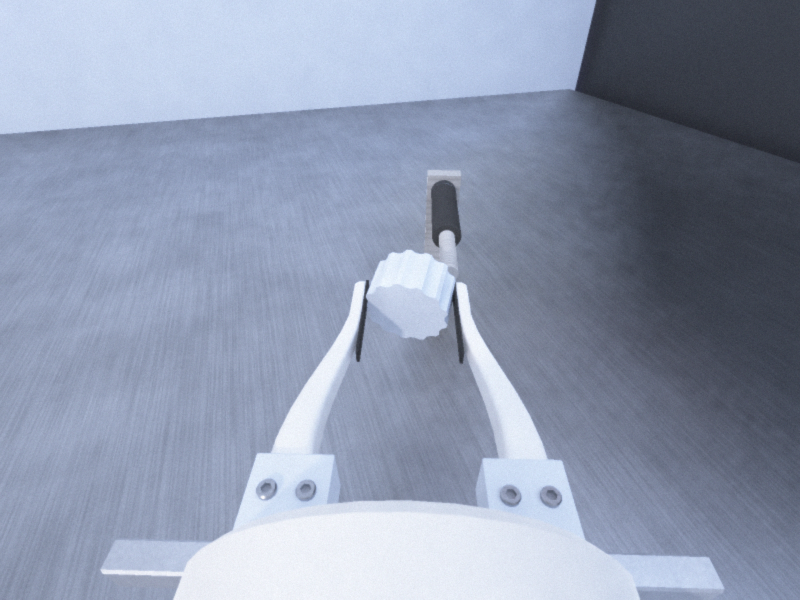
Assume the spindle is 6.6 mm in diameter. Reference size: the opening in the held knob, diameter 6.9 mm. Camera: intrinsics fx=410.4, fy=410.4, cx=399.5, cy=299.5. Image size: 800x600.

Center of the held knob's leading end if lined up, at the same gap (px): (450, 282)
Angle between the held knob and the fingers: 17 degrees
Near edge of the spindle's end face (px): (449, 266)
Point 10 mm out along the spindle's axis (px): (450, 290)
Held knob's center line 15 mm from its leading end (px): (405, 312)
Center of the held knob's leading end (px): (415, 280)
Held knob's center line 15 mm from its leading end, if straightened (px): (414, 306)
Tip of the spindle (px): (449, 274)

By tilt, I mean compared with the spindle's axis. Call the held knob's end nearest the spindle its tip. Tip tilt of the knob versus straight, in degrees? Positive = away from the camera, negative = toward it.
-12°

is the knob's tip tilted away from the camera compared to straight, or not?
no
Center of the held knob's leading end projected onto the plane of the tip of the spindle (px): (416, 271)

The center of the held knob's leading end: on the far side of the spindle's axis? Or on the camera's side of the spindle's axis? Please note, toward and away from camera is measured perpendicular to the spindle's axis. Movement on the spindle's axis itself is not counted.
Camera's side

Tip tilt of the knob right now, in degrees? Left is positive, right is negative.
-12°

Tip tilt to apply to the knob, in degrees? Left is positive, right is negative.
+12°

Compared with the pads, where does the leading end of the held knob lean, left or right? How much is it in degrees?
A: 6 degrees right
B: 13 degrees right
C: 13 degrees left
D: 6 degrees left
B
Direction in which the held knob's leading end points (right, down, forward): [0.25, -0.75, 0.62]
